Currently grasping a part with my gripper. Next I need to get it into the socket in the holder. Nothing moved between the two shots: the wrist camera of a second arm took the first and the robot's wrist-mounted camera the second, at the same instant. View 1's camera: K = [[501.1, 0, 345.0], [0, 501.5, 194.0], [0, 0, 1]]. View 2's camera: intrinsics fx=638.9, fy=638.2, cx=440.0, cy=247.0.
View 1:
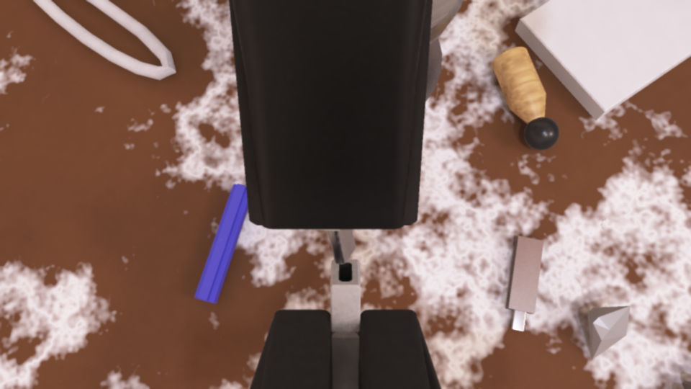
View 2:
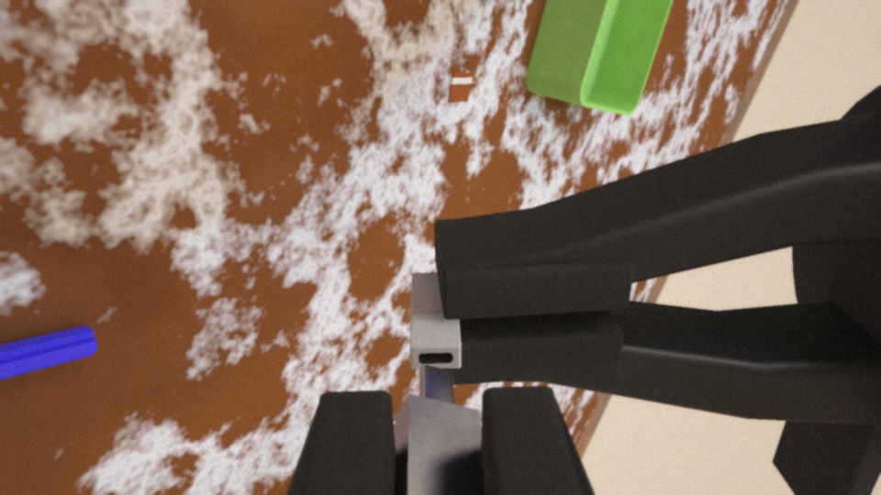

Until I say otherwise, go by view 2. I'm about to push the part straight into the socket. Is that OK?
Not yet. Tilt the part's rear end 10.4° toward the camera, pivoting on its leading end. Roll it 22.8° counterclockwise, as seen from its rear end. Then push it straight in.

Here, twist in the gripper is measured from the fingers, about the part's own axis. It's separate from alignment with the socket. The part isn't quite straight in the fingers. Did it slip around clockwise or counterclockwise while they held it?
It slipped around clockwise, 22.8 degrees.

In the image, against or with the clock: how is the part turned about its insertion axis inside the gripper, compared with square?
with the clock

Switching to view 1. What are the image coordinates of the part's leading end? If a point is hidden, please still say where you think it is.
[345, 255]

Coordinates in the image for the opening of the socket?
[345, 271]

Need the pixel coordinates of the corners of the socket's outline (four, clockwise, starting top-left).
[339, 262], [351, 262], [352, 281], [338, 281]

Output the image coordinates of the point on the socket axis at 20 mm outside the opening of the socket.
[345, 158]

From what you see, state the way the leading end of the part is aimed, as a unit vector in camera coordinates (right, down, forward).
[0.18, 0.89, 0.42]

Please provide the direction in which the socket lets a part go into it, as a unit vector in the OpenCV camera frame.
[0.00, 0.91, 0.42]

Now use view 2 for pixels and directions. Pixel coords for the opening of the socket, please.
[435, 358]

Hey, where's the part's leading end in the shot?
[436, 371]

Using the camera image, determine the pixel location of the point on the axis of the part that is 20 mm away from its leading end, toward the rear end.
[439, 488]

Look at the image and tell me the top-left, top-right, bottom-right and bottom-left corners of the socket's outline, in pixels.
[418, 353], [453, 352], [453, 363], [418, 364]

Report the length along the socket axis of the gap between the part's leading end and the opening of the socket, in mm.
3.2 mm

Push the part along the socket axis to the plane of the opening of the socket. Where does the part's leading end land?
[435, 358]

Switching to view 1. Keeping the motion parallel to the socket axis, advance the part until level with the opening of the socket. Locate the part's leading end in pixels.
[345, 271]
